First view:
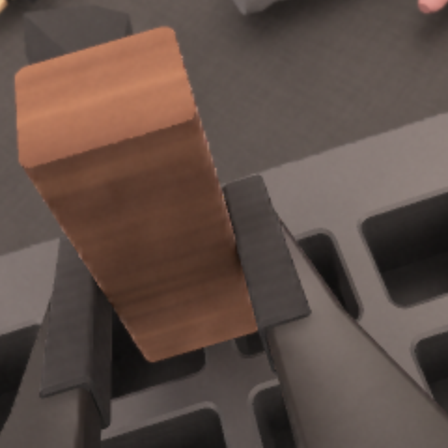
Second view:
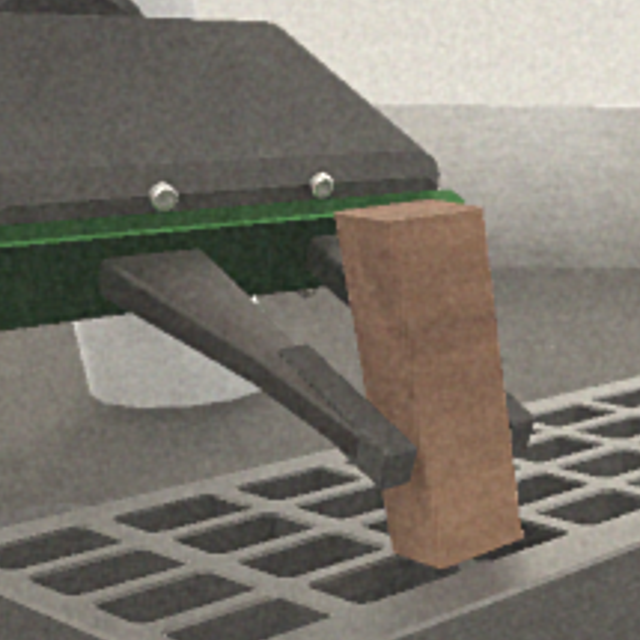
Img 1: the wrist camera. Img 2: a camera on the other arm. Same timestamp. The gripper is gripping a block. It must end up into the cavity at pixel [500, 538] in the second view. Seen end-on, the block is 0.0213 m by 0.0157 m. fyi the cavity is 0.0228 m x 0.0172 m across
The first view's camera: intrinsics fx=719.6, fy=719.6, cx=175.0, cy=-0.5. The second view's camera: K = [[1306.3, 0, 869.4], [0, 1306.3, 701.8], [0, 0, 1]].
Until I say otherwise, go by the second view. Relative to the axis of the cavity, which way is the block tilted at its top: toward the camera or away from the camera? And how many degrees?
toward, 3°

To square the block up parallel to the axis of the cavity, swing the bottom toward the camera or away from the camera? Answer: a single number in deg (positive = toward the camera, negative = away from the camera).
3

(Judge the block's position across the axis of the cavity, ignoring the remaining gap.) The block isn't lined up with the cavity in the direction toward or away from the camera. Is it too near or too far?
Too near

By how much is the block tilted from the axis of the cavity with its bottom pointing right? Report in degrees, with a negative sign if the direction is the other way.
1

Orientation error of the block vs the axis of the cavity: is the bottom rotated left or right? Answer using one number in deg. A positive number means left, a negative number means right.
-1
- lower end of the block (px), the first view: (194, 303)
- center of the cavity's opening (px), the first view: (137, 337)
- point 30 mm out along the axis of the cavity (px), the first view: (84, 272)
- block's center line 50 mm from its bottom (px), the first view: (127, 152)
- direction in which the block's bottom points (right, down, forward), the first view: [0.20, 0.70, 0.69]
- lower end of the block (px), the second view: (458, 544)
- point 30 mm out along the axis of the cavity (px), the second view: (483, 394)
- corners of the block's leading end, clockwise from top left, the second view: (388, 551), (473, 520), (525, 537), (441, 569)
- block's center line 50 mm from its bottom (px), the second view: (421, 286)
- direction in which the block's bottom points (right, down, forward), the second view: [-0.01, 0.88, 0.48]
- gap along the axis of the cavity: 2 mm
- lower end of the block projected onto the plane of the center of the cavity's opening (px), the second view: (459, 555)
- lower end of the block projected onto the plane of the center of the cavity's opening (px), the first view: (197, 308)
